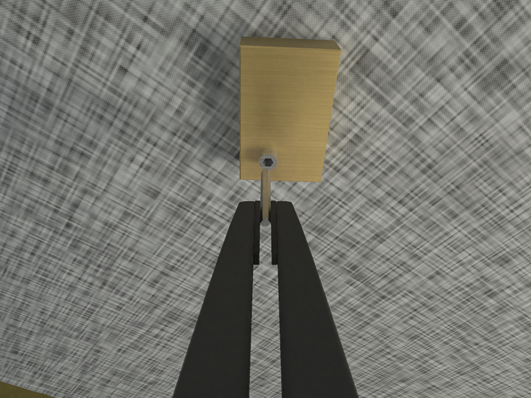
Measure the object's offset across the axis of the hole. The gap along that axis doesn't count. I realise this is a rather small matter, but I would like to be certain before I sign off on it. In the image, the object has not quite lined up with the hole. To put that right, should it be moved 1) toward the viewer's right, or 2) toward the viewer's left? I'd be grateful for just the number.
1
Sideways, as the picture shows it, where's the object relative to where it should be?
Too far left
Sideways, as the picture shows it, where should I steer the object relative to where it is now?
Further right
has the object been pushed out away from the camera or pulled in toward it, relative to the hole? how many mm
pushed out away from the camera, 2.7 mm
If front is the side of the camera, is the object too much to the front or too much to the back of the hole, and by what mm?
Too much to the back, 2.7 mm.
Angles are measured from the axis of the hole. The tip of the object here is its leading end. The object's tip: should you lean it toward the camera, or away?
away
